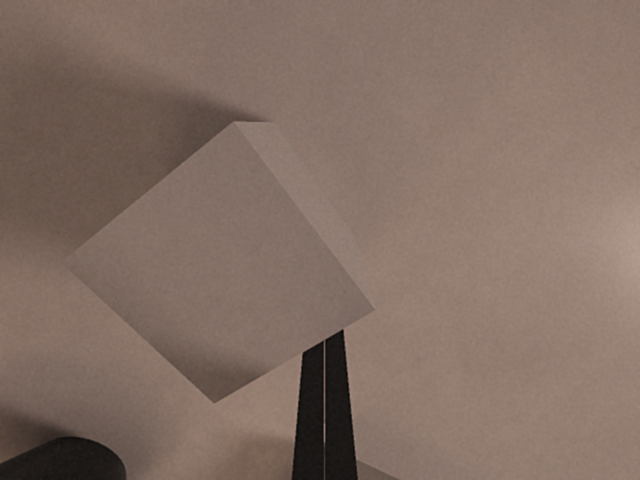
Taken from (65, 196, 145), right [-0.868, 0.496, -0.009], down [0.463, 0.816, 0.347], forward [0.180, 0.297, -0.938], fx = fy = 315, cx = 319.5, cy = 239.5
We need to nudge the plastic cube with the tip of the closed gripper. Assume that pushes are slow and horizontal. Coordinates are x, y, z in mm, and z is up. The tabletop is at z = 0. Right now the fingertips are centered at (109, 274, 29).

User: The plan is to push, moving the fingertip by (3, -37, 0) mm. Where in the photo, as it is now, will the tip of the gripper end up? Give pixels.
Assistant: (273, 274)

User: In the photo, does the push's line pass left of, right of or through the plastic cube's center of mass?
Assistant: Through it

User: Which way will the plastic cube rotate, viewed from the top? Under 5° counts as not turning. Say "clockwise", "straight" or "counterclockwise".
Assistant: straight

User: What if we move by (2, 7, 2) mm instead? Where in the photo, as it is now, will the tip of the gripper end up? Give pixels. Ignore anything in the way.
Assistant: (327, 354)

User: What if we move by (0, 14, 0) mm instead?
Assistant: (339, 360)
